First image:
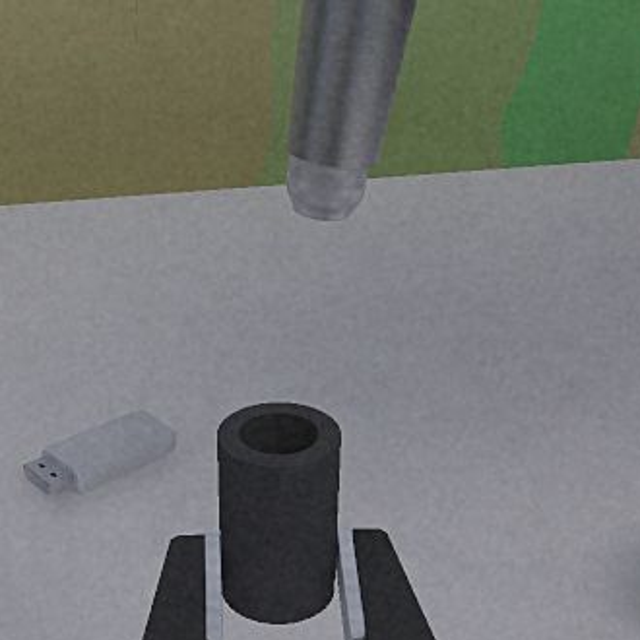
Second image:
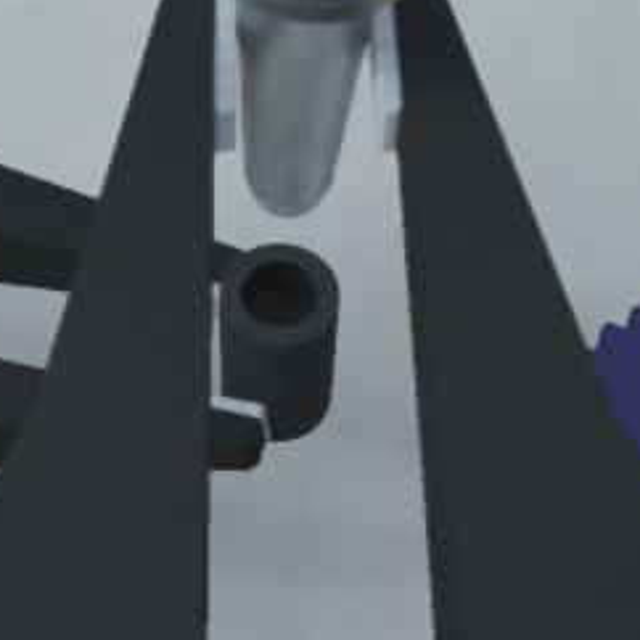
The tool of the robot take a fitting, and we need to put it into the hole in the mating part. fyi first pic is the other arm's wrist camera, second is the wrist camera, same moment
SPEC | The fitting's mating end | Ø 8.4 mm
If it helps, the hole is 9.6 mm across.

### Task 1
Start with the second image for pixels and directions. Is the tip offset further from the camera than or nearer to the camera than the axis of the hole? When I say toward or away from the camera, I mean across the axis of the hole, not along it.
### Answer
Nearer
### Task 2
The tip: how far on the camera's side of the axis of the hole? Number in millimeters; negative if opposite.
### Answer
4.6
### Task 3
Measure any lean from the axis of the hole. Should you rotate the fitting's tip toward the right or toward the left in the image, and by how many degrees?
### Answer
Toward the right, 2°
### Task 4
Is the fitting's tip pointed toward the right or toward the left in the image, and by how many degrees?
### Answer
Toward the left, 2°
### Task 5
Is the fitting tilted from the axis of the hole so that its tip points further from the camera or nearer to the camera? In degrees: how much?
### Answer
9° further
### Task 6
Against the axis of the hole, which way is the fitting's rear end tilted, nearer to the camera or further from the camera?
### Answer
Nearer
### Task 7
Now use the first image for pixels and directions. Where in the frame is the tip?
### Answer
(320, 212)
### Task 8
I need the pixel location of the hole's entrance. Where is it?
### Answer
(278, 433)
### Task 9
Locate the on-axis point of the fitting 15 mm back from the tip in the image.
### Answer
(346, 66)
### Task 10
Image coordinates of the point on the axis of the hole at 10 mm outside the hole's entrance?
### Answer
(279, 358)
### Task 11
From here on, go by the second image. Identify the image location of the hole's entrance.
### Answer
(279, 293)
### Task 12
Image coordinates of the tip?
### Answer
(286, 193)
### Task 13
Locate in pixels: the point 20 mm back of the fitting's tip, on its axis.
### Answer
(295, 101)
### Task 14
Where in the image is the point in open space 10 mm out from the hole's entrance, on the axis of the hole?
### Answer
(281, 246)
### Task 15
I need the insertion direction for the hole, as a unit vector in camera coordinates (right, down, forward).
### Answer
[0.00, 0.69, 0.72]
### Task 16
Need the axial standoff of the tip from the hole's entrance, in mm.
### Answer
26.8
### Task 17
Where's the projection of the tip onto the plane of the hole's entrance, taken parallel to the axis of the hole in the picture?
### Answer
(281, 325)
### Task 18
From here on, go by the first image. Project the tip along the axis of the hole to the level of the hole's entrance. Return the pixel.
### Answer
(314, 426)
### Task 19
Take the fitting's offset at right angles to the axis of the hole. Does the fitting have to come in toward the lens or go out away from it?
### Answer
in
